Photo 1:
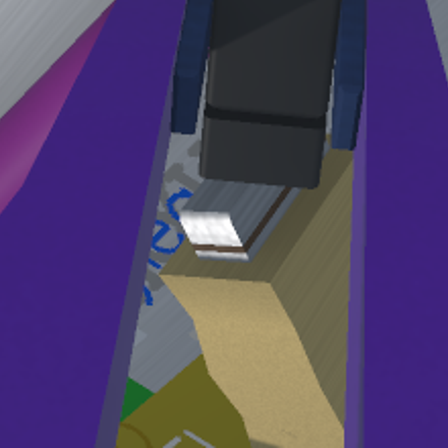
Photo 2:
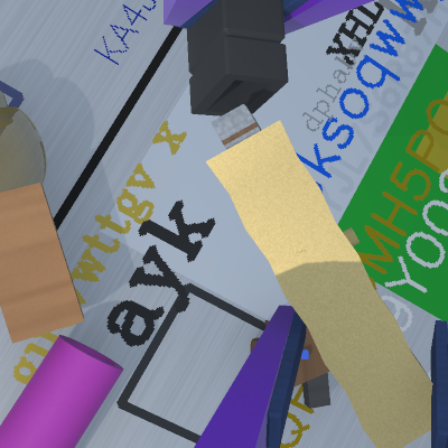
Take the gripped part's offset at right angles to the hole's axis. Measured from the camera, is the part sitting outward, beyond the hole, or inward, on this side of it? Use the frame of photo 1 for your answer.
Inward
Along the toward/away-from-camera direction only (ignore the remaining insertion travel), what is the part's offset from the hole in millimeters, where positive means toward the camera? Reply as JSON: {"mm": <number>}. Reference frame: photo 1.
{"mm": 1.1}
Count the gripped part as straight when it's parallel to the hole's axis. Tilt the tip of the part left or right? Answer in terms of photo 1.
Right
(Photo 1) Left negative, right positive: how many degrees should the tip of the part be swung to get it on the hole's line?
28°
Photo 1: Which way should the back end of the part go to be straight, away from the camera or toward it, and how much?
Away from the camera, 2 degrees.
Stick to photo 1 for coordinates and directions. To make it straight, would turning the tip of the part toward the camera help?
Yes
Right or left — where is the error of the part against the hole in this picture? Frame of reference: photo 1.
Left
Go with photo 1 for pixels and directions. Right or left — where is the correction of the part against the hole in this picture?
Right
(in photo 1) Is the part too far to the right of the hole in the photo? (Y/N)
N
